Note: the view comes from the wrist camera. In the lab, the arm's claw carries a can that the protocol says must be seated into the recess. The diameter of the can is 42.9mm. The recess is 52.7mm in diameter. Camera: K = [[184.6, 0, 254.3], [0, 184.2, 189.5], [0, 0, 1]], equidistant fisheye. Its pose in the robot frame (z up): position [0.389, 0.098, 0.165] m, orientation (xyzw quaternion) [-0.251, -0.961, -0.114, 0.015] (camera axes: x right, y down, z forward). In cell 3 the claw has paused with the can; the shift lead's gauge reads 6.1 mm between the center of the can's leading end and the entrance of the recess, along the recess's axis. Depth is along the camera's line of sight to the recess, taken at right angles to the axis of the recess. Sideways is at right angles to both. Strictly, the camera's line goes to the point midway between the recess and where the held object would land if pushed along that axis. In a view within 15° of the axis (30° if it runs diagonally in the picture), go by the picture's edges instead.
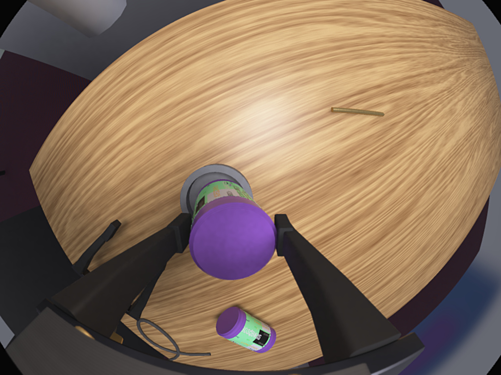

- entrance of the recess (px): (215, 202)
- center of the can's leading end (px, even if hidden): (221, 204)
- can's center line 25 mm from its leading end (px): (225, 215)
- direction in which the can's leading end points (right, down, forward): [-0.25, -0.21, 0.94]
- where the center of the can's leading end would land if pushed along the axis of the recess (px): (222, 202)

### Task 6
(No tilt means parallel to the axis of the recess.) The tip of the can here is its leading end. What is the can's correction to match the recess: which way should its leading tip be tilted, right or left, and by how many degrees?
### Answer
Right, 9 degrees

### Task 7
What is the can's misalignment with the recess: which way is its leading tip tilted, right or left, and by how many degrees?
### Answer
Left, 9 degrees

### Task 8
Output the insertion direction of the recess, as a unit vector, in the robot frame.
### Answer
[0.00, 0.00, -1.00]

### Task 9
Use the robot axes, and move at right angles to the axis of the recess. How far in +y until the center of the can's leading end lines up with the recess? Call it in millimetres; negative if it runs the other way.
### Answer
-2.8

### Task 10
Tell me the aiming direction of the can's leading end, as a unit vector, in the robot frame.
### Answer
[0.15, -0.09, -0.99]

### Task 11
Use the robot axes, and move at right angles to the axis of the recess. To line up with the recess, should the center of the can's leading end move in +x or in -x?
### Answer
+x

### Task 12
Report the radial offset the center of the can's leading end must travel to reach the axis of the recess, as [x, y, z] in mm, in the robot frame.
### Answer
[5.1, -2.8, 0.0]

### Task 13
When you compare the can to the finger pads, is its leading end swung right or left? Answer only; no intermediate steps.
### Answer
left

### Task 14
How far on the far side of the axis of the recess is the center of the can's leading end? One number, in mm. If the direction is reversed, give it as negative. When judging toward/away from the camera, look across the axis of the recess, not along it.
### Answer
-2.2

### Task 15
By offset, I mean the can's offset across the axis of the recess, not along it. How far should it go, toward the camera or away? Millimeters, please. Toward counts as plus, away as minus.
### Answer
-2.2 mm
